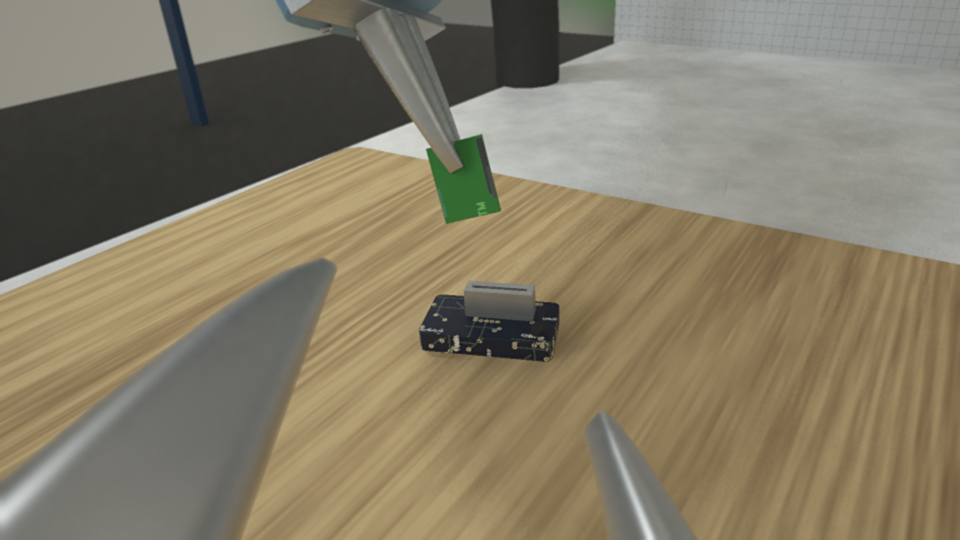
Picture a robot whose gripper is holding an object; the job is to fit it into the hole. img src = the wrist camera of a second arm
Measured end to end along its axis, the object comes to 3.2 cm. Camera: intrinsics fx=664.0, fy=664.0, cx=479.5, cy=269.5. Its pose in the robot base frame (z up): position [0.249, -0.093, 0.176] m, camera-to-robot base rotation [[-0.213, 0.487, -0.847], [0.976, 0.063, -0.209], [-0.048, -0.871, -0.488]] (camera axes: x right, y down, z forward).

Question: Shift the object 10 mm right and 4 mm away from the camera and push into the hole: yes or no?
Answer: No. Tilt the object's upper end 12° right and 18° towards the camera, pivoting on its bottom. Then make that move, and guide it straight in.

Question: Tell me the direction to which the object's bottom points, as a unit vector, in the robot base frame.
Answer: [0.25, 0.26, -0.93]

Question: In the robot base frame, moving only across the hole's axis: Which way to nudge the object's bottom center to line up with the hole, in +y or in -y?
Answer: +y

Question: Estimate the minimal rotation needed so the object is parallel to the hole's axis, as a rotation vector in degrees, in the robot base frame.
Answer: [-15, 15, 0]

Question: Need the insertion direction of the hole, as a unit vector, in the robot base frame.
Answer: [0.00, 0.00, -1.00]

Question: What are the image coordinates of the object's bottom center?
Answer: (473, 217)

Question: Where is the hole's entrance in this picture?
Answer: (499, 287)

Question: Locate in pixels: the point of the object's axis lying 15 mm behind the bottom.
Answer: (464, 182)

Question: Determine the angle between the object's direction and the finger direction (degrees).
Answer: 13

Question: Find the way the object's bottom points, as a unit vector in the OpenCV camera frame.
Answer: [0.25, 0.95, 0.19]

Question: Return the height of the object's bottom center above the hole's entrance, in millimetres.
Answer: 37

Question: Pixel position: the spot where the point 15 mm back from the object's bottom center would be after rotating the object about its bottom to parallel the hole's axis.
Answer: (471, 183)

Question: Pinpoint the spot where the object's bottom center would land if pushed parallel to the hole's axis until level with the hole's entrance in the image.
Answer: (477, 293)

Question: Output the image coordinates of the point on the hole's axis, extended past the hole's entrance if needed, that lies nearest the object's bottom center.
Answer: (496, 212)
